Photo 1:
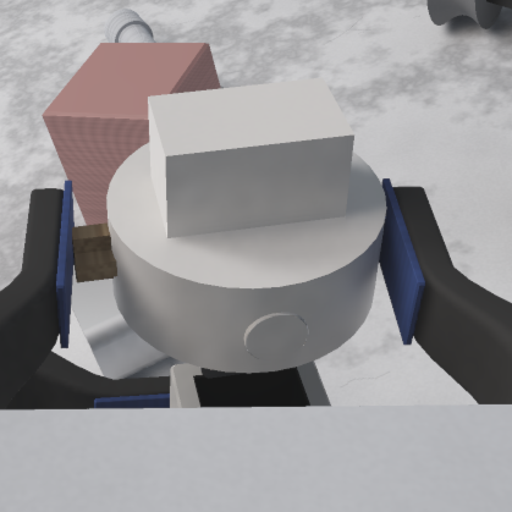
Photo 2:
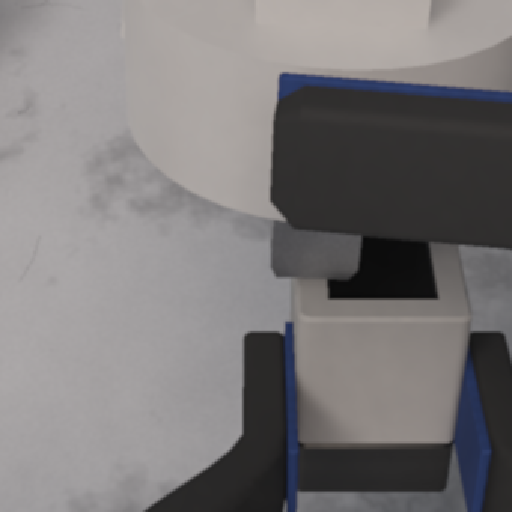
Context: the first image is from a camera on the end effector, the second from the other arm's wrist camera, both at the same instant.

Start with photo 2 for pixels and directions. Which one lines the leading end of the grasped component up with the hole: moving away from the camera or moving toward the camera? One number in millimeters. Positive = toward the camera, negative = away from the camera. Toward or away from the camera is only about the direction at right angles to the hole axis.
-1
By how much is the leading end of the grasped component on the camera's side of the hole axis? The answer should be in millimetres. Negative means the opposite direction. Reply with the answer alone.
1
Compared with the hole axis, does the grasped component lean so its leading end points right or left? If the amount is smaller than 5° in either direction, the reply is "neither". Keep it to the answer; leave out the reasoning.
neither
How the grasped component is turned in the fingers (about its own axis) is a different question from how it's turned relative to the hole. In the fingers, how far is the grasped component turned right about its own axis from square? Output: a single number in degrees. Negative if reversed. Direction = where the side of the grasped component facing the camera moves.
7.8
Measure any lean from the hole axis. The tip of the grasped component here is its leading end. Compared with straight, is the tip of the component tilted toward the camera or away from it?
The tip is tilted 1.9° away from the camera.
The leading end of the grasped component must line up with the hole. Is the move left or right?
Right
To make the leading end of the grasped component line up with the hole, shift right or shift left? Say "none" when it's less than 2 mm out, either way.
Right
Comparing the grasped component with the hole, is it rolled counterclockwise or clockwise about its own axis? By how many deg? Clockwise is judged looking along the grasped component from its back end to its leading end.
0.8° counterclockwise
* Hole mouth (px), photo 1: (252, 396)
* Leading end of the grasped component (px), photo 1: (239, 356)
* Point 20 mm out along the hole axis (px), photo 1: (261, 292)
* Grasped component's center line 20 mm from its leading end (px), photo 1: (243, 255)
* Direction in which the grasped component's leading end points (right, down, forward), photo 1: [0.03, 0.77, 0.64]
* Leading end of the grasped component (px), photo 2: (309, 243)
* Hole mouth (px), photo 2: (377, 253)
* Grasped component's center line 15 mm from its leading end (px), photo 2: (320, 116)
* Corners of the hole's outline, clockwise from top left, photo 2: (324, 211), (421, 211), (435, 297), (330, 297)
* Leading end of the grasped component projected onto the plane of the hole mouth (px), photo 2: (309, 255)
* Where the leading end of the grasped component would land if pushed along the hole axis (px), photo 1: (239, 363)
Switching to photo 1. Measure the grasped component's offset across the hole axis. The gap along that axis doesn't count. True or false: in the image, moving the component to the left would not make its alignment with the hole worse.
False
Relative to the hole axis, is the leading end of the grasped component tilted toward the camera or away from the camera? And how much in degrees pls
2.7° away
